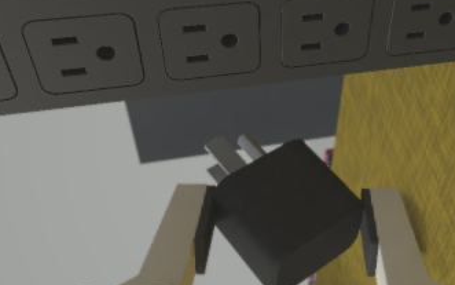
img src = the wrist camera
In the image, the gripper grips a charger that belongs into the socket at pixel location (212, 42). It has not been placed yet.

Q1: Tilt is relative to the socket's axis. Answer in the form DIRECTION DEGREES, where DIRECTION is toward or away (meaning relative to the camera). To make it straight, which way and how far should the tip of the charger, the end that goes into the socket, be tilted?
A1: away 6.9
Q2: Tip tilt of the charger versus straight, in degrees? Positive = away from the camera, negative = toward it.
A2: -6.9°
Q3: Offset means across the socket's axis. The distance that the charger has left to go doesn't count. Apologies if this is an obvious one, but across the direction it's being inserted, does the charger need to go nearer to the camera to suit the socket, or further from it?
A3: nearer
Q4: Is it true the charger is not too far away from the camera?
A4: No
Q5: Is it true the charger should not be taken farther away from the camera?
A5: Yes
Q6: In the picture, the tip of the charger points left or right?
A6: left
